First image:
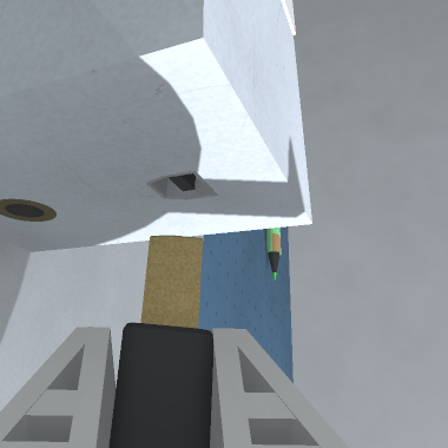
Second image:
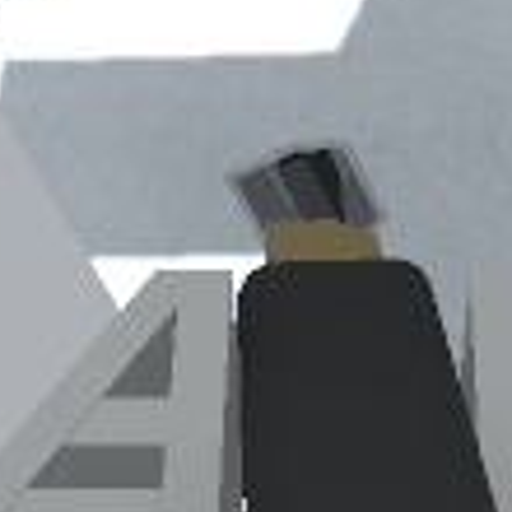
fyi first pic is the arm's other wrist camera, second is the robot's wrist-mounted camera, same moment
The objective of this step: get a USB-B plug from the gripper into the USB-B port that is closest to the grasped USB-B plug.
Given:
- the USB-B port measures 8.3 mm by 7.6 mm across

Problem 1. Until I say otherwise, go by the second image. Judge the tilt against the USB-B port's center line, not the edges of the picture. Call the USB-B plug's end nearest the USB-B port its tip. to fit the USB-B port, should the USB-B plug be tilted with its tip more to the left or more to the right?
right

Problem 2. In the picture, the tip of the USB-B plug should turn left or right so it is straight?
right

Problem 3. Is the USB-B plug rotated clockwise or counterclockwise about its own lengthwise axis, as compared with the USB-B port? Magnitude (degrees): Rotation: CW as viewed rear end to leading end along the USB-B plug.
26° clockwise

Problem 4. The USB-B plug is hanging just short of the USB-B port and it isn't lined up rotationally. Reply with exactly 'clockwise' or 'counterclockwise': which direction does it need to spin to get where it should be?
counterclockwise

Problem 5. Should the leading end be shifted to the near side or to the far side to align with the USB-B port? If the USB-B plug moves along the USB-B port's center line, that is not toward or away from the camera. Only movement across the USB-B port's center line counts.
near side

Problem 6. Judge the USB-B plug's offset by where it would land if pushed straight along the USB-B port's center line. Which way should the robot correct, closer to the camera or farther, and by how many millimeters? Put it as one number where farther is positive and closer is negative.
-1 mm

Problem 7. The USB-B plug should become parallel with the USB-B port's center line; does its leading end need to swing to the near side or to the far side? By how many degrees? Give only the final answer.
1° to the near side
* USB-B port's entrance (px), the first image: [180, 187]
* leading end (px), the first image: [175, 243]
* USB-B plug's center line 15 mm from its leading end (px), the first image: [166, 355]
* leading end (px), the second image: [321, 275]
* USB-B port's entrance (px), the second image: [311, 205]
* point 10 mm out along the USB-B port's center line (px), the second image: [314, 266]
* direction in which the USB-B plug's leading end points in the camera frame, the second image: [-0.08, -0.36, 0.93]
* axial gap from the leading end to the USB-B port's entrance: 9 mm
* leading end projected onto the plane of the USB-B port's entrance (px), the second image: [318, 219]
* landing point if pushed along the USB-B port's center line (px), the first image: [177, 184]

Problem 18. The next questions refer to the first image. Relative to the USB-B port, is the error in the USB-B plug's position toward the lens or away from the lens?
Toward the lens

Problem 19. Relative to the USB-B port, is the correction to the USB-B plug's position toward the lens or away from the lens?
Away from the lens
